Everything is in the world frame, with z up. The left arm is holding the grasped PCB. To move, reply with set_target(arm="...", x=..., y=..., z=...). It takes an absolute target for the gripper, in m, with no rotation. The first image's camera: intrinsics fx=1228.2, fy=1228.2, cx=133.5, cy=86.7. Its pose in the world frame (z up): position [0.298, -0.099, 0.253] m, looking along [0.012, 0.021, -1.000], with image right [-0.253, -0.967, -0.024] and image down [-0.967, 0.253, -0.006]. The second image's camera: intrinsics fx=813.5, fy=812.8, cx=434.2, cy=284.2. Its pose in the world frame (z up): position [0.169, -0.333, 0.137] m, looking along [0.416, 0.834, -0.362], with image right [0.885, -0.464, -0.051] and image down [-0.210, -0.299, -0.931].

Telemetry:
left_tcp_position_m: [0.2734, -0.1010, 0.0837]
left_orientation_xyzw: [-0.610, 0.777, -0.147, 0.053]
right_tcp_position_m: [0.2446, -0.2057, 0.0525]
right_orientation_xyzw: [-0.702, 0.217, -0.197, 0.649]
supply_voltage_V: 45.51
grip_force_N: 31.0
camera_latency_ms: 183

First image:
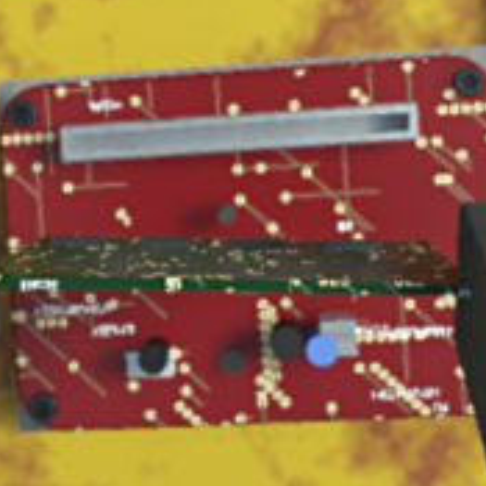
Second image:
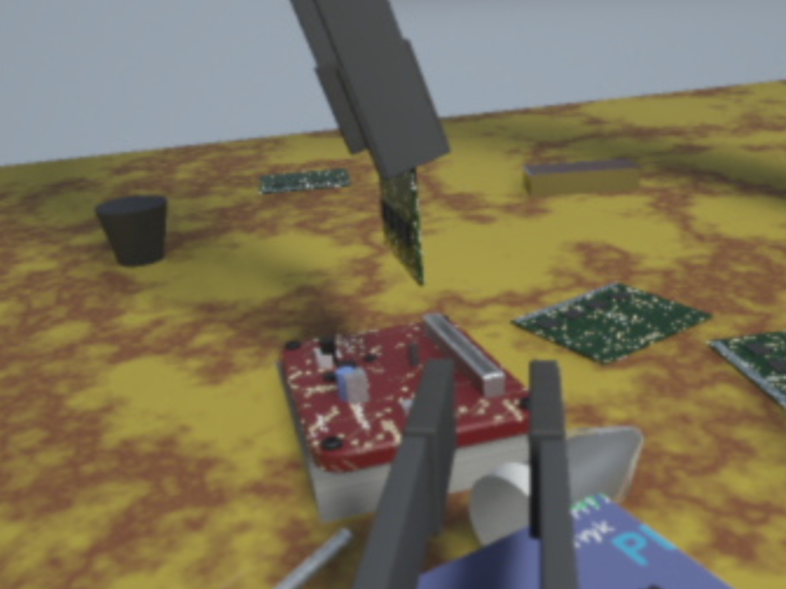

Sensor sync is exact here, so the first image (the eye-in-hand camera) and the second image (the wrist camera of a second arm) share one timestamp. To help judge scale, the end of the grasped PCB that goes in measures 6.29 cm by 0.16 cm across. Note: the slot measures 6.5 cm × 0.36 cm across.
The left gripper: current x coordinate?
0.2734
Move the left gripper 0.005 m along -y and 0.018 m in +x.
set_target(arm="left", x=0.2914, y=-0.1060, z=0.0837)
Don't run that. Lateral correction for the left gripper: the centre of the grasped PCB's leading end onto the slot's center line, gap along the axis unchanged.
set_target(arm="left", x=0.2900, y=-0.1047, z=0.0838)
